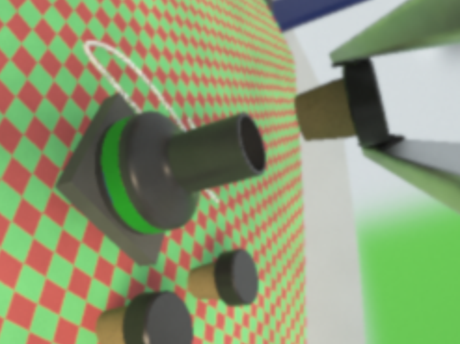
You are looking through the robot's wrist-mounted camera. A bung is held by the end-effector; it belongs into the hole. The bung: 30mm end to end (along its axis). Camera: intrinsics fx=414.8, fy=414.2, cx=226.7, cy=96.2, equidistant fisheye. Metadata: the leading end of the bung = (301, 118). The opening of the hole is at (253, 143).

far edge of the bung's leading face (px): (305, 116)
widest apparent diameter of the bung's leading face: 47 px
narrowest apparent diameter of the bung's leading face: 10 px
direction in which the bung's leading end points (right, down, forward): [-0.90, 0.23, 0.36]
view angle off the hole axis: 69.7°
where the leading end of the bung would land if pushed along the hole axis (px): (251, 133)
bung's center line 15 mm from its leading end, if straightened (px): (340, 105)
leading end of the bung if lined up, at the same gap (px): (304, 127)
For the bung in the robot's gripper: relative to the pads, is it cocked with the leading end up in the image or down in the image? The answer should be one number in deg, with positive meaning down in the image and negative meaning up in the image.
-4.7
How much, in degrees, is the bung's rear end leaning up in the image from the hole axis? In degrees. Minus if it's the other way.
-4.5
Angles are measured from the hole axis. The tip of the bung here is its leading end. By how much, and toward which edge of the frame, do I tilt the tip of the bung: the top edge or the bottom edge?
4.5° toward the bottom edge
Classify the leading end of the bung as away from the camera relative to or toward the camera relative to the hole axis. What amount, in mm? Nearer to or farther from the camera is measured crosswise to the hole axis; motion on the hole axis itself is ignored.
away, 0.9 mm
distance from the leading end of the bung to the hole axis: 3.8 mm
